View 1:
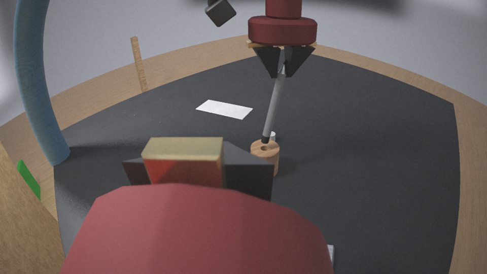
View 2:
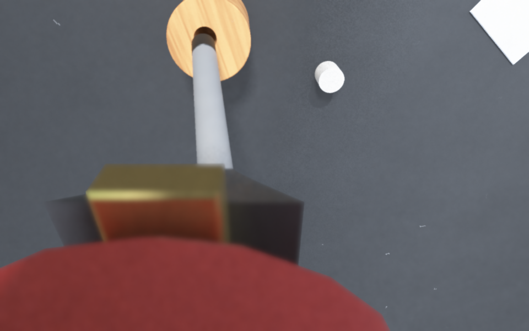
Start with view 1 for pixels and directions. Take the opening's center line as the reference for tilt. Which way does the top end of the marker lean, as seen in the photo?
Right

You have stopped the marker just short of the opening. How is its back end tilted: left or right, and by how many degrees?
Right, 12°

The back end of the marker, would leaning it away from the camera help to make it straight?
No
